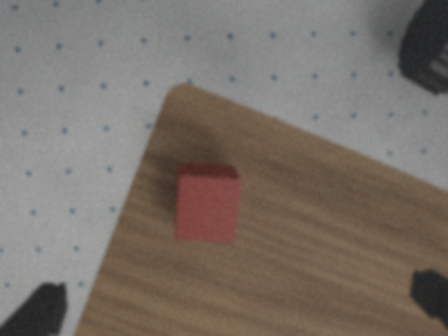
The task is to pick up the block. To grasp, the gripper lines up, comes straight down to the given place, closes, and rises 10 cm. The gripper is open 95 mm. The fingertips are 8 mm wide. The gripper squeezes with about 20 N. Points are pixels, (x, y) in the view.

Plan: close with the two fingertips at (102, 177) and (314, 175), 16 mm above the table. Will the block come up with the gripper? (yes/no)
yes
